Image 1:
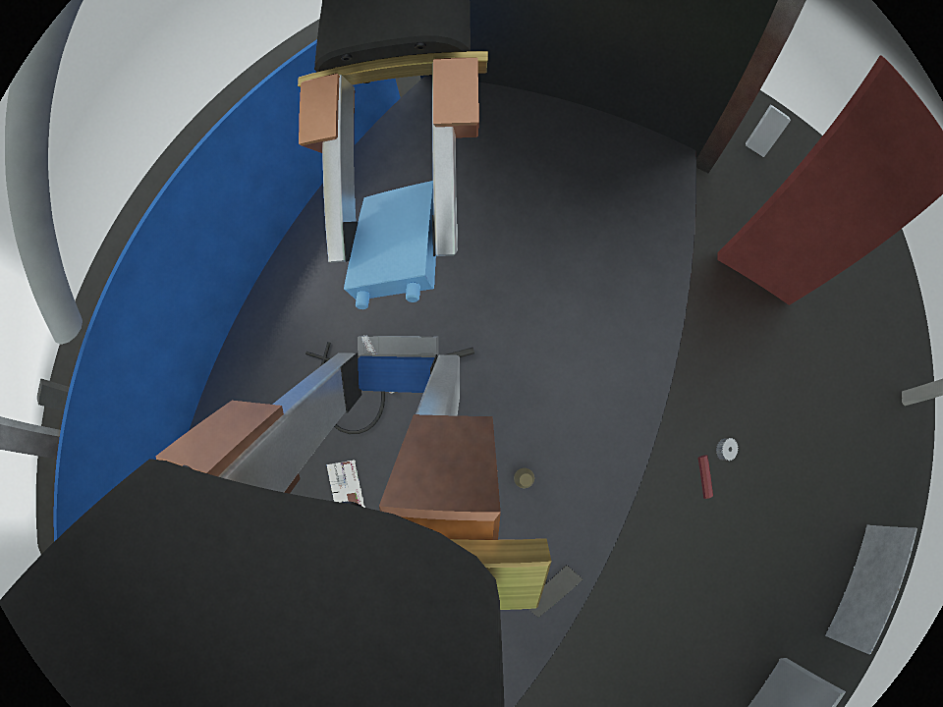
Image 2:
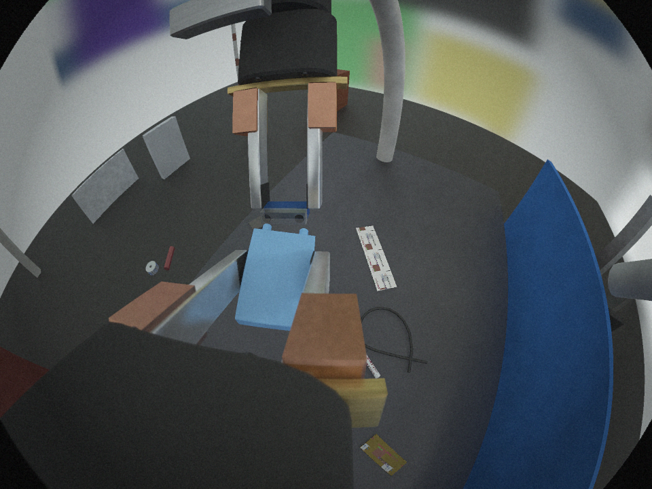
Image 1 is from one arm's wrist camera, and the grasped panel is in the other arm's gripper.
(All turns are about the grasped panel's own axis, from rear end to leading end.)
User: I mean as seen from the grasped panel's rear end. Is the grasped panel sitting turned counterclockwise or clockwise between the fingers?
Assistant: Clockwise
